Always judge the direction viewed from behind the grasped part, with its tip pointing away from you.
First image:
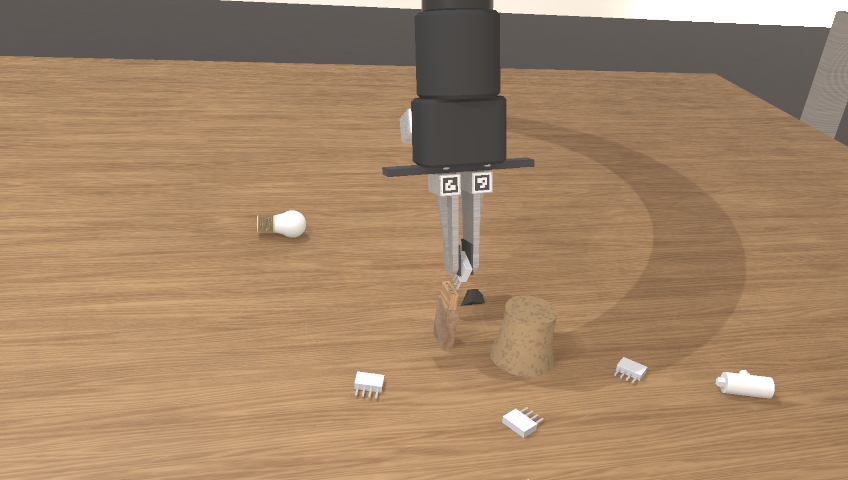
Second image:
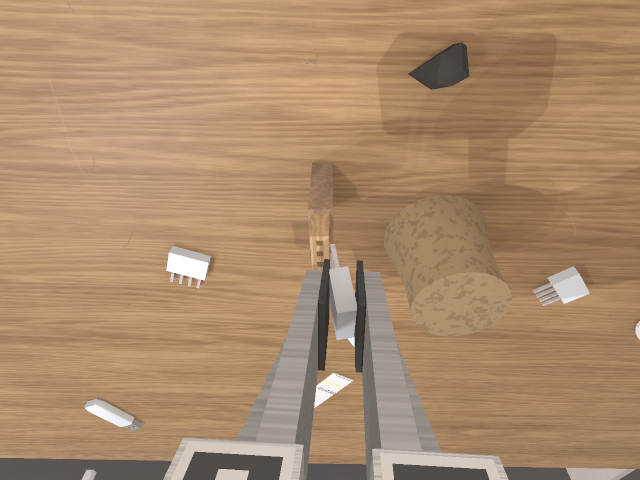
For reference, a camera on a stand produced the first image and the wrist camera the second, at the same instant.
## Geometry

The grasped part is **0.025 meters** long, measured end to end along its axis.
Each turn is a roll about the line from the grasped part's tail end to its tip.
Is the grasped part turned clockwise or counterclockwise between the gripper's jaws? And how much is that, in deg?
0°
